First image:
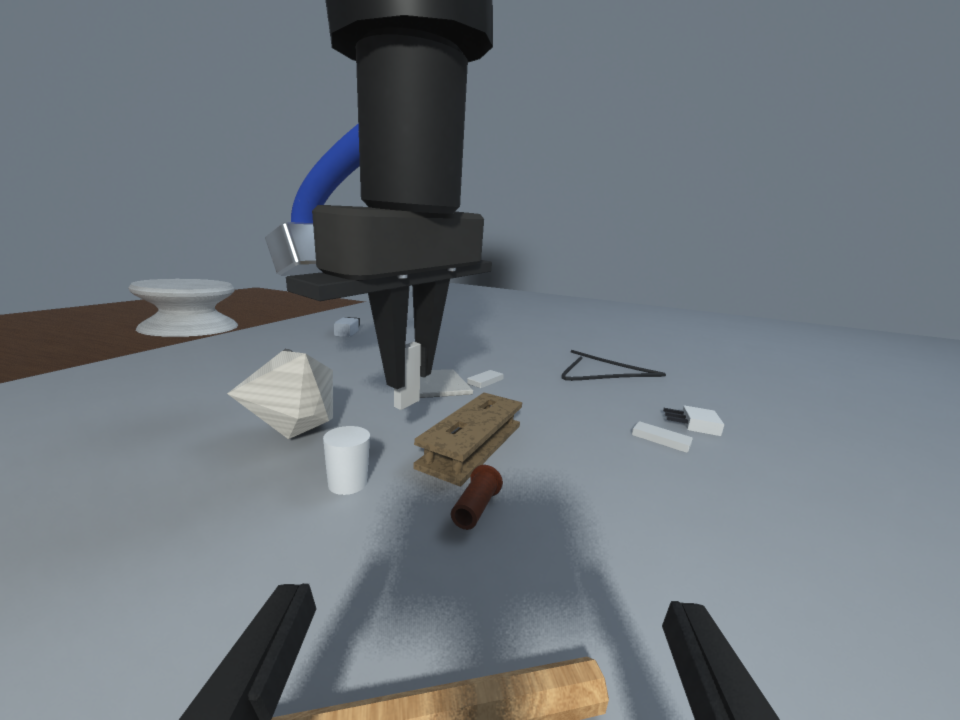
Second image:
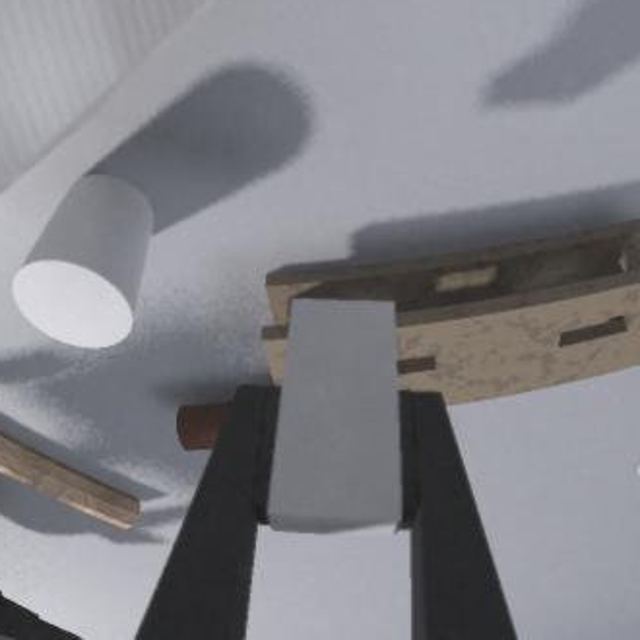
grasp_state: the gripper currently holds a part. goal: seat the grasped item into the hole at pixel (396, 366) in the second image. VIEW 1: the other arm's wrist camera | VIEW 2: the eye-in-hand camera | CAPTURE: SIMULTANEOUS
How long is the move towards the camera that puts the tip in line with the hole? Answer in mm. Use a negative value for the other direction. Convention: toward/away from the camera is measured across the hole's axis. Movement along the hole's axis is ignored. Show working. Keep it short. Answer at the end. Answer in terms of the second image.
The second image: tip at [343, 309], hole at [396, 366]
The first image: tip at [407, 404], hole at [456, 427]
Let g be the gap along the axis, d the offset away from the second image's camera, and s the offset to the right in the second image
s ≈ -7.6 mm
In the second image it looks -9.5 mm out along the axis: 0.8 g + 0.6 d + 0.02 s = -9.5
In the first image it looks -27.8 mm across the axis (right is positive): 0.89 d + 0.46 s = -27.8
Solving: g = 8.8 mm, d = -27.3 mm
Answer: -27.3
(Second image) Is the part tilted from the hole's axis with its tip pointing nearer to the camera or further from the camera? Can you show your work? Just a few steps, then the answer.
If it were straight, the part would be seen about 47° from end-on
It's seen about 50° from end-on
Its tail end leans 50 - 47 = 3° further from the camera, so its tip points nearer to the camera
Answer: Nearer
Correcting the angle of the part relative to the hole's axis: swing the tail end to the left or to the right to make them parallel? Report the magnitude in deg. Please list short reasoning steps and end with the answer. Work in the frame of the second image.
Tip at [343, 309]
30 mm back along its center line: [335, 498]
If it were straight, that would be at [356, 493]
The difference has a component of 21.9 px to the left
At about 8.91 px/mm, that's 21.9 / 8.91 = 2.5 mm
Its tail end leans asin(2.5 / 30) = 5° that way, so its tip points to the right
Answer: Right, 5°
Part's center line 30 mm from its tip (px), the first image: [407, 352]
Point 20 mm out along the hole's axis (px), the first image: [459, 393]
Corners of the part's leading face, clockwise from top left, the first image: [395, 407], [412, 399], [418, 401], [400, 410]
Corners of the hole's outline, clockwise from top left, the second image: [354, 361], [437, 351], [437, 369], [357, 379]
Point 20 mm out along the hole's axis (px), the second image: [409, 457]
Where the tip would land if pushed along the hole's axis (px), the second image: [340, 267]
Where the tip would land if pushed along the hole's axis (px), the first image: [406, 419]
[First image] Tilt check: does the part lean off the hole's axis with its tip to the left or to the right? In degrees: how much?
Right, 1°
